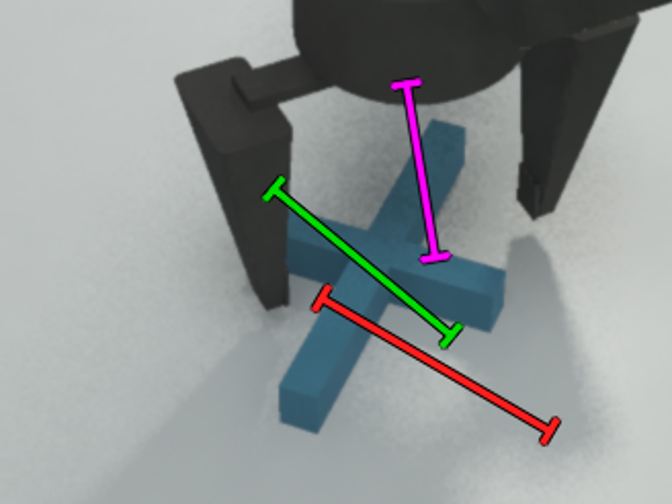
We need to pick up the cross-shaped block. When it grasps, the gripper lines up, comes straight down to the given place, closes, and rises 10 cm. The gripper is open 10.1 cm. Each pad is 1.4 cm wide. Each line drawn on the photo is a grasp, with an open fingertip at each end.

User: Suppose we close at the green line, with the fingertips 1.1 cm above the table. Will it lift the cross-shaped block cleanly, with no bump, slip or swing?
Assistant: Yes
